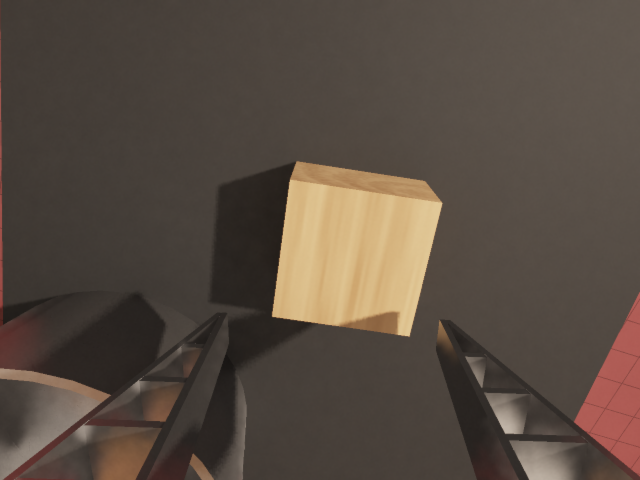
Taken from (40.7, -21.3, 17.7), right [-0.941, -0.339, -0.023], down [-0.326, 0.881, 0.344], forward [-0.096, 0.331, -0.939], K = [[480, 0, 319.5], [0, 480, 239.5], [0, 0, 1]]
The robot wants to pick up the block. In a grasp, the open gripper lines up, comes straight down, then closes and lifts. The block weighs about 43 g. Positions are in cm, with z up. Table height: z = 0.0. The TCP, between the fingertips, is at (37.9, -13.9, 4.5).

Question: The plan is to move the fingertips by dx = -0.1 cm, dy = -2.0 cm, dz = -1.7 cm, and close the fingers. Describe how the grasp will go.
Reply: It's held firmly, and lifts cleanly.

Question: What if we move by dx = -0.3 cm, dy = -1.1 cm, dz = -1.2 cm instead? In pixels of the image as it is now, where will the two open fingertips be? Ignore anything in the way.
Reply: (254, 284) and (453, 290)

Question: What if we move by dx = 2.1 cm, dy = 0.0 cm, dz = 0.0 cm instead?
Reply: (164, 307) and (376, 314)

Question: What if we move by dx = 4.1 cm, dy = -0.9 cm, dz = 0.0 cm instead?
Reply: (106, 263) and (324, 269)

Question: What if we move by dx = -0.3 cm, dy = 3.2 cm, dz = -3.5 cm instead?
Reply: (231, 349) and (393, 355)

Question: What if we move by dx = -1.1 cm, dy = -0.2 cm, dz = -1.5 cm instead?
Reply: (268, 311) and (459, 317)

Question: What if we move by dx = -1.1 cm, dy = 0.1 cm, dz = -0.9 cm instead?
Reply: (265, 326) and (461, 333)
